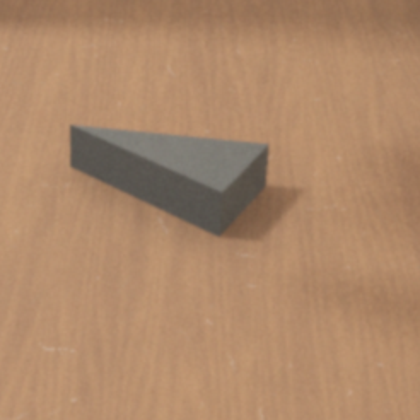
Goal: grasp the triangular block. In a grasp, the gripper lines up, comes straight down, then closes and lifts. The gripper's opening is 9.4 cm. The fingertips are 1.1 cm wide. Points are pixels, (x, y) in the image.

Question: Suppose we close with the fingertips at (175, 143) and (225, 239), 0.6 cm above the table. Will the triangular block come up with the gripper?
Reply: Yes.
